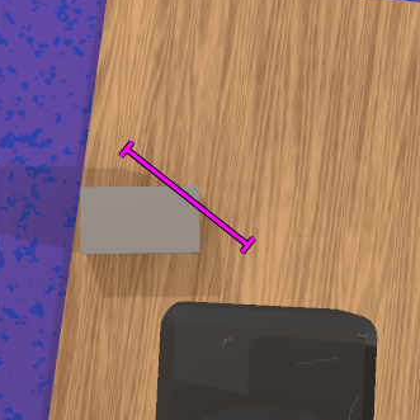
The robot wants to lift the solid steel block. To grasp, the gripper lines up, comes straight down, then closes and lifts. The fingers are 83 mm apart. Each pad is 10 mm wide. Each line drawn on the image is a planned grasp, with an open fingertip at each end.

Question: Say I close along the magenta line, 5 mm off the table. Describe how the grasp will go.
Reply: It slips out as the fingers close.
